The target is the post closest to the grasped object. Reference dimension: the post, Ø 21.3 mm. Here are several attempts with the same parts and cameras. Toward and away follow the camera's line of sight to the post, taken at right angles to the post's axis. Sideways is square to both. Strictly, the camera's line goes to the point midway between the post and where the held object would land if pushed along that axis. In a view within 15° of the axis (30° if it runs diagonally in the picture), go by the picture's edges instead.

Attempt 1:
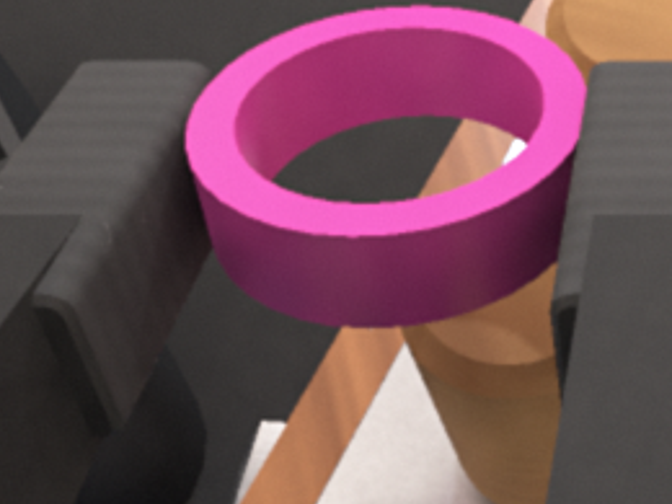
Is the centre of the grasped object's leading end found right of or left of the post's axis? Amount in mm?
Left, 6.6 mm
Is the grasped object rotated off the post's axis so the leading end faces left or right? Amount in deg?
Left, 8°
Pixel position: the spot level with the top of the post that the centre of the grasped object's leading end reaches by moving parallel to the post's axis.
(435, 275)

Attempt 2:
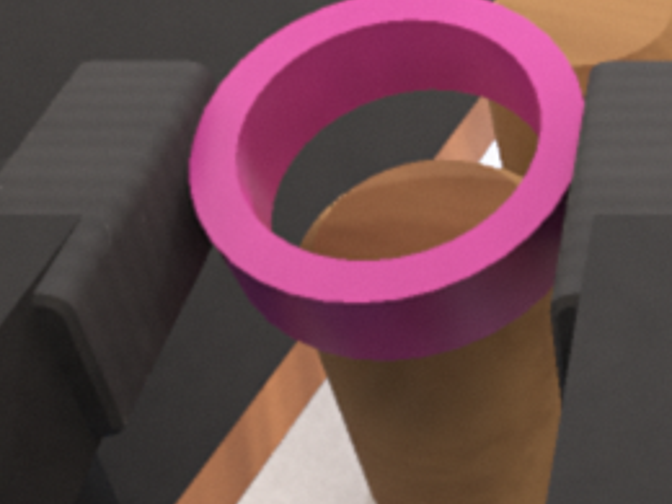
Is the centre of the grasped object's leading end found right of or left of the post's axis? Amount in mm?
Left, 0.1 mm
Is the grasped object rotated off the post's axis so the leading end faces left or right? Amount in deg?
Right, 3°
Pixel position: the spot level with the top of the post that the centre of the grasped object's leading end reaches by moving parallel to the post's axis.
(423, 234)

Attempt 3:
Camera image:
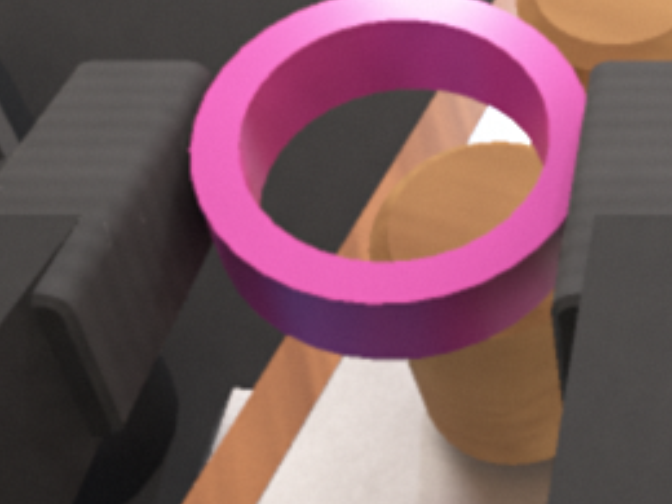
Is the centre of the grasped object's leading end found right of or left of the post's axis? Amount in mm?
Left, 5.7 mm
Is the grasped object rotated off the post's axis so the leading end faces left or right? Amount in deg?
Left, 6°
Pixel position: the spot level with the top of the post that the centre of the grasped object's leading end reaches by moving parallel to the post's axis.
(434, 285)

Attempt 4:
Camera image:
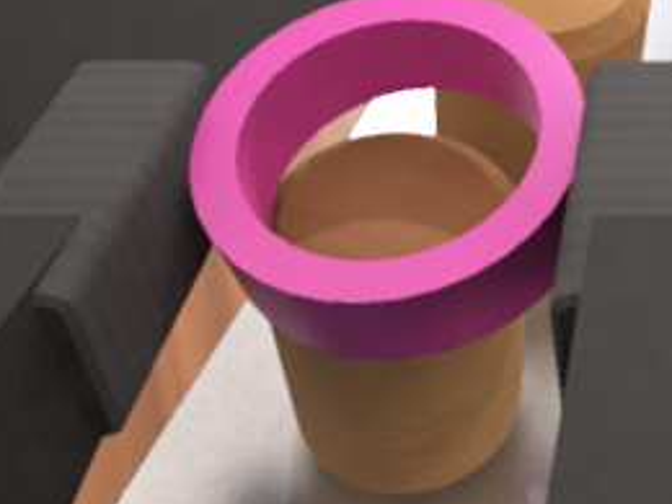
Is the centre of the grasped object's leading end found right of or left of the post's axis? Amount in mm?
Right, 1.8 mm
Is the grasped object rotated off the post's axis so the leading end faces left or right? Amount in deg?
Right, 9°
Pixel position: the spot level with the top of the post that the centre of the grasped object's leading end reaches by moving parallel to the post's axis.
(415, 217)

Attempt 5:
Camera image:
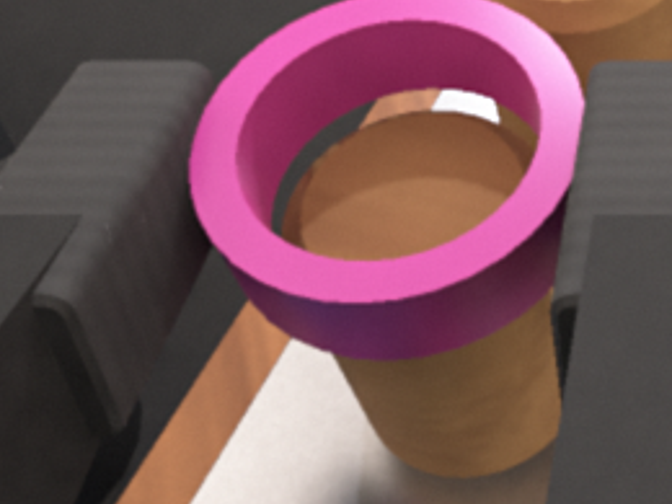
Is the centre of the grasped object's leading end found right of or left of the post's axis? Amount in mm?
Right, 0.1 mm
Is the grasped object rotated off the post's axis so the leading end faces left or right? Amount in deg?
0°
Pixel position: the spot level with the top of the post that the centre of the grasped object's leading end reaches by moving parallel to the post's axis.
(414, 199)
